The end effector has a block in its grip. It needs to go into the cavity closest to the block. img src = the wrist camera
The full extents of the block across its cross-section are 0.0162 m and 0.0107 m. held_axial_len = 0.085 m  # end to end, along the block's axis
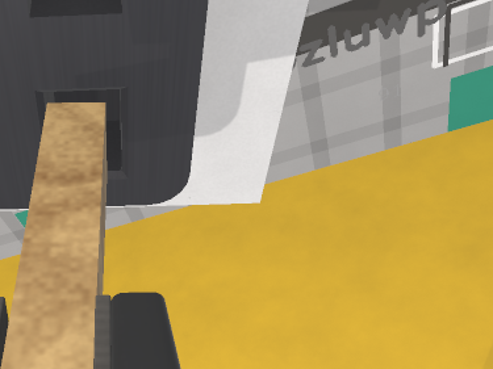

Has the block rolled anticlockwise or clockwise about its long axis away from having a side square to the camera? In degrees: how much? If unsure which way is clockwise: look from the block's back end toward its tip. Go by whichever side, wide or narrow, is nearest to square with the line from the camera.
Anticlockwise, 8 deg

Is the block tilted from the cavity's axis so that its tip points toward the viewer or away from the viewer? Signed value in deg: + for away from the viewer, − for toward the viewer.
5

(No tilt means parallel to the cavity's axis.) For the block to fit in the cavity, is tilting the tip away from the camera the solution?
No

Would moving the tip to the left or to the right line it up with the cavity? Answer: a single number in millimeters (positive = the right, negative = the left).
1.2

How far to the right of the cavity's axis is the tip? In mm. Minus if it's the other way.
-1.2

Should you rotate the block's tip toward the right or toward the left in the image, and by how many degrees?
Toward the left, 2°

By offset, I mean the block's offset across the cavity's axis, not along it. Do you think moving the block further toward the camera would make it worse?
Yes

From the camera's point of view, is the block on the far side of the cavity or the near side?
The near side

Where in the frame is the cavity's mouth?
[84, 137]

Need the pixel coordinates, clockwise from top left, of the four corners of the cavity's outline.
[42, 96], [120, 93], [122, 174], [53, 176]

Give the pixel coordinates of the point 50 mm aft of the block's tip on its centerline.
[58, 344]

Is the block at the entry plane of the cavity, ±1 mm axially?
No

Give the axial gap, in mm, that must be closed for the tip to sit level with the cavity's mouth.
8.7 mm

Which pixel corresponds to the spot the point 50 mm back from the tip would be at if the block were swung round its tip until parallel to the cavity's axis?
[71, 363]

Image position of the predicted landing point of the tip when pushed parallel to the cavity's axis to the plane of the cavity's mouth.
[79, 111]
